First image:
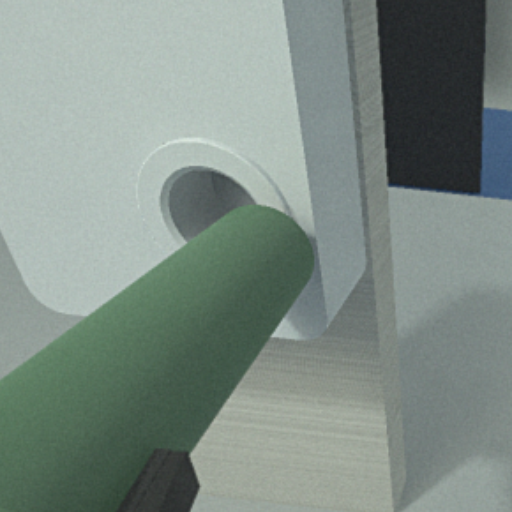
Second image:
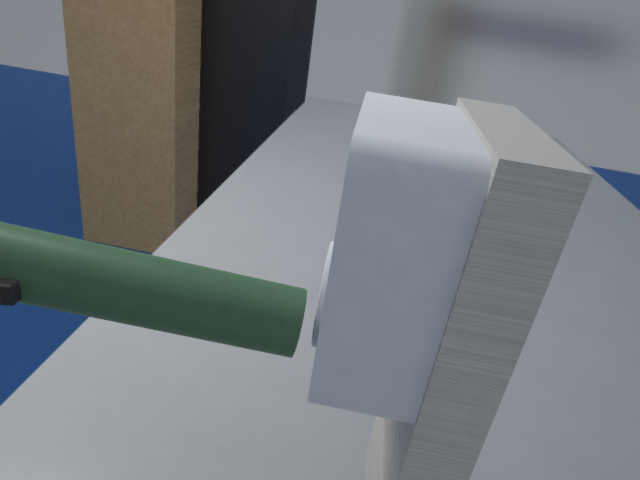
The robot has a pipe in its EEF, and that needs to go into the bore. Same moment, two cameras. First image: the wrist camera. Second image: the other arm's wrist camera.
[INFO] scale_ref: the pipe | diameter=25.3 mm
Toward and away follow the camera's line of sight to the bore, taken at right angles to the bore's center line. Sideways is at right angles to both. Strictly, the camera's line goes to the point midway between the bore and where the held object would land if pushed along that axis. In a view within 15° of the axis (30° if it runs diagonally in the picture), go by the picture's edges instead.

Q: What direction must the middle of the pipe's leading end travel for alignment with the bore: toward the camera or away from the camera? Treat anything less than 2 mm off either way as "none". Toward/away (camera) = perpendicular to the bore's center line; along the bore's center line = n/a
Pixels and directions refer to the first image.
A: away

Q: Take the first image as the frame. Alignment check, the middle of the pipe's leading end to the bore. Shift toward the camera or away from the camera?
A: away

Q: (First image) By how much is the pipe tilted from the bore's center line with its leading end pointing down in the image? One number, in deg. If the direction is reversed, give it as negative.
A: 0

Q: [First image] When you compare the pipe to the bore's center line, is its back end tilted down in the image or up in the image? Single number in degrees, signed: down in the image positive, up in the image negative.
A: 0

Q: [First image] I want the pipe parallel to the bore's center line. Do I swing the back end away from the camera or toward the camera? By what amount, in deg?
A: away, 10°

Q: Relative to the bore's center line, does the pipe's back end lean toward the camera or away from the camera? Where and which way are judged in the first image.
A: toward

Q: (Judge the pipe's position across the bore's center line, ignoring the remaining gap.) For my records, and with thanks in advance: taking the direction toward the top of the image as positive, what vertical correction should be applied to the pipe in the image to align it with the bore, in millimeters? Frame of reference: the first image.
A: +13.4 mm

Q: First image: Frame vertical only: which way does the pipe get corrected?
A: Toward the top
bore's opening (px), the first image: (215, 221)
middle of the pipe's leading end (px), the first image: (264, 253)
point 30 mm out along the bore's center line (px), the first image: (151, 270)
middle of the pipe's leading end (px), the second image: (298, 322)
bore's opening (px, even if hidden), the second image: (321, 293)
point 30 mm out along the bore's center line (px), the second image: (246, 278)
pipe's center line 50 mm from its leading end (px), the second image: (161, 293)
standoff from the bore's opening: 5.9 mm
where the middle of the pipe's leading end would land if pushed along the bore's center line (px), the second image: (314, 325)
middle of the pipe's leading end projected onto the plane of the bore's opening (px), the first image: (273, 244)

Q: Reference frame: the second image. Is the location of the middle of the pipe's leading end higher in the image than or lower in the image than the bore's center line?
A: lower
